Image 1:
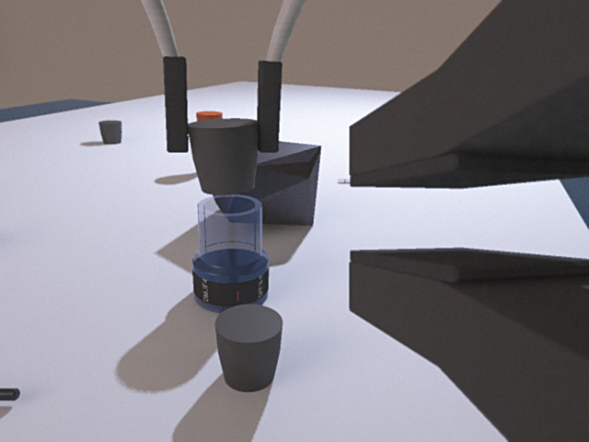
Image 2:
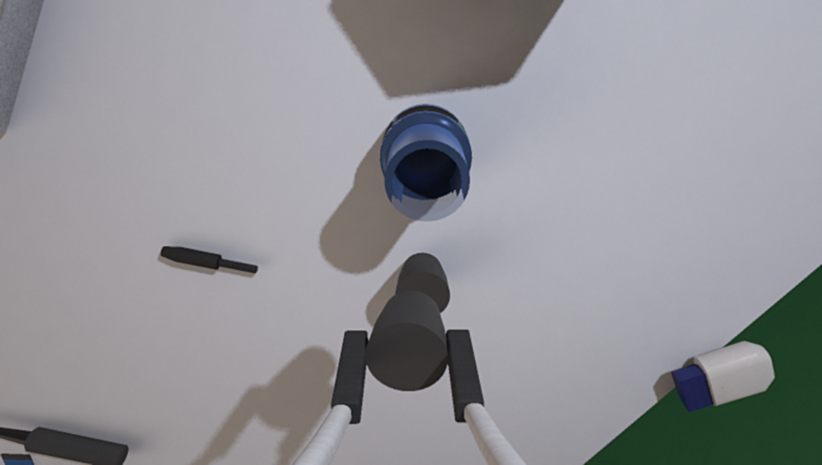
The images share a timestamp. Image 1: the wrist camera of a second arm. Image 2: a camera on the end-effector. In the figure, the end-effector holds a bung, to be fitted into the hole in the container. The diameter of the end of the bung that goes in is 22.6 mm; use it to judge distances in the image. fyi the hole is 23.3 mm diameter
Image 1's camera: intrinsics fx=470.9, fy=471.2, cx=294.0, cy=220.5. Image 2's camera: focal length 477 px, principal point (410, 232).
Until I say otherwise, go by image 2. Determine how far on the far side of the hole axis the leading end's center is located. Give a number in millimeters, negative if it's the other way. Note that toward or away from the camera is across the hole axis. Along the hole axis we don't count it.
39.5

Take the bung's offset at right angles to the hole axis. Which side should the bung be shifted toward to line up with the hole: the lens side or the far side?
the lens side

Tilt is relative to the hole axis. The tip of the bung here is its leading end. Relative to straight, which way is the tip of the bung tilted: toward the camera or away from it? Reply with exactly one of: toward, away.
away

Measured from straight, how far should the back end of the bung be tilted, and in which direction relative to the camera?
3°, away from the camera

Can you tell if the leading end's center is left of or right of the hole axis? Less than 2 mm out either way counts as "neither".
left

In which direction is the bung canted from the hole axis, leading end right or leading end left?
right

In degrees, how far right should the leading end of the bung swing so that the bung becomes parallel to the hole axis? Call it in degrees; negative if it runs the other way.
-3
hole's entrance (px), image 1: (229, 204)
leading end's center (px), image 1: (228, 187)
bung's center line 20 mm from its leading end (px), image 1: (223, 131)
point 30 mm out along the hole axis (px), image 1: (228, 138)
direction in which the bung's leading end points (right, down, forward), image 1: [0.03, 0.94, 0.34]
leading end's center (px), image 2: (411, 315)
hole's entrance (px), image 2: (427, 182)
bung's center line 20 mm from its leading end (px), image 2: (407, 351)
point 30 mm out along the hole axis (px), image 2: (429, 217)
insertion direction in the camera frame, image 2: [0.01, -0.42, 0.91]
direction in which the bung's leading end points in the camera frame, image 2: [0.07, -0.38, 0.92]
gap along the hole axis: 20.6 mm
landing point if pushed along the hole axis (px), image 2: (412, 283)
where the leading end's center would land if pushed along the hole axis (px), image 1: (229, 240)
